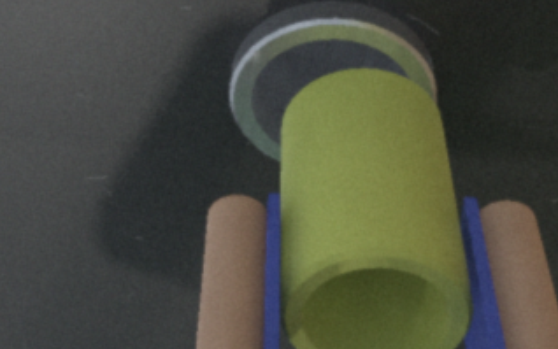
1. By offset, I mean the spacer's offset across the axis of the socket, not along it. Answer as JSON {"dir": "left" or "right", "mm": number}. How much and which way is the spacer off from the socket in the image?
{"dir": "right", "mm": 3.1}
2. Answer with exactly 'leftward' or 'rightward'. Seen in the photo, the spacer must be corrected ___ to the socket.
leftward
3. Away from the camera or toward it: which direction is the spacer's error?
Away from the camera.
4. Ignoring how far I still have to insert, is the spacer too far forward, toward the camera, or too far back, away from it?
It's too far back.
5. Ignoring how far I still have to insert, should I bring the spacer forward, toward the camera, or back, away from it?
I should bring it forward.
